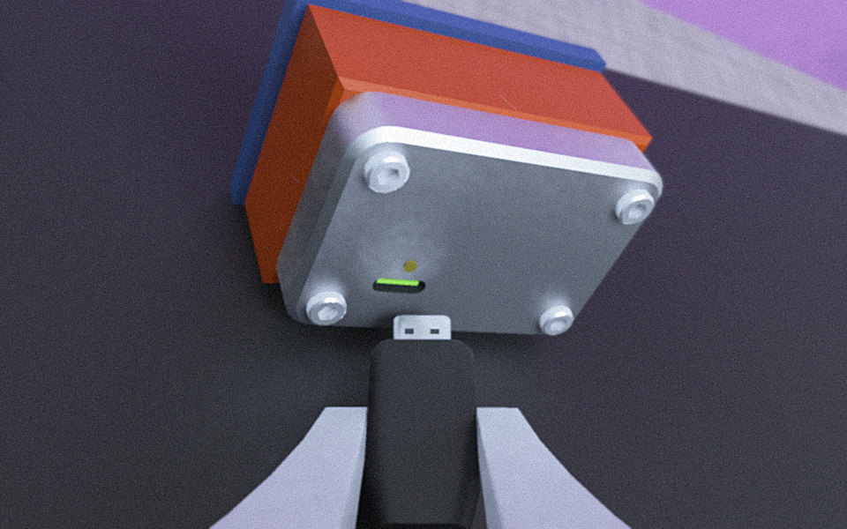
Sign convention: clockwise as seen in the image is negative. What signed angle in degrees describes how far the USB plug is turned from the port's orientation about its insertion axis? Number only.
22
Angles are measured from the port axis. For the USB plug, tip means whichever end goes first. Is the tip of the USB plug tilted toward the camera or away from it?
away
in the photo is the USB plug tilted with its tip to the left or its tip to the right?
right
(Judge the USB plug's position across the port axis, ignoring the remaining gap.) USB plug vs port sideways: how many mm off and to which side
1.3 mm, right
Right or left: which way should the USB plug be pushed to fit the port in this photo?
It should be pushed to the left.
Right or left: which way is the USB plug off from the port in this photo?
It's off to the right.
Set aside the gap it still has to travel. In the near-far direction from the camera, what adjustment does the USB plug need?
Move it nearer the camera.
